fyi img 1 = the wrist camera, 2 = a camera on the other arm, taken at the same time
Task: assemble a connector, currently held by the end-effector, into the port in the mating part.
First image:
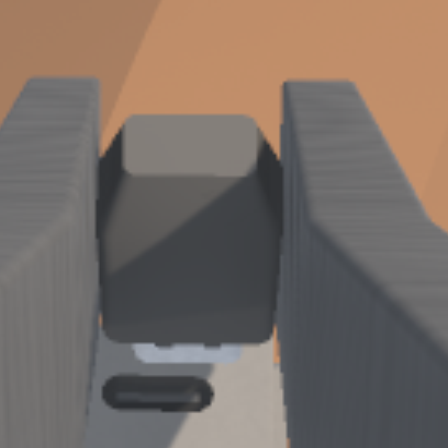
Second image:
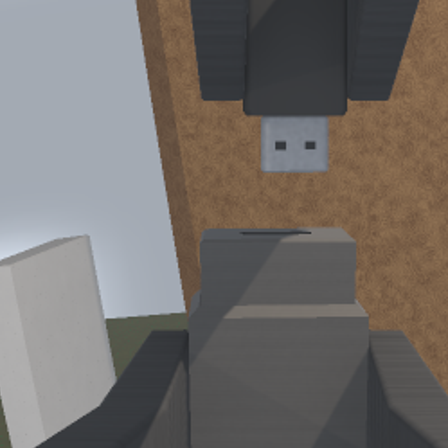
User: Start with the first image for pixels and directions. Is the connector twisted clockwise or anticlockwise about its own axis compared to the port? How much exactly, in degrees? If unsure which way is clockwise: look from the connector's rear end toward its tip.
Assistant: anticlockwise, 0.7°
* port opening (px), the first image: (157, 393)
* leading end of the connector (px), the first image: (188, 350)
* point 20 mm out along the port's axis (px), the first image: (155, 267)
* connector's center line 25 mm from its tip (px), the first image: (190, 171)
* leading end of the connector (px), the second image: (294, 171)
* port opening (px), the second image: (275, 233)
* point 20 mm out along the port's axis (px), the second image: (275, 72)
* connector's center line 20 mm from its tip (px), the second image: (294, 11)
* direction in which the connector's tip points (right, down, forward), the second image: [0.00, 0.97, 0.24]
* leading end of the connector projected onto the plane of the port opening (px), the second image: (294, 233)
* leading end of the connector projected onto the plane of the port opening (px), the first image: (187, 395)
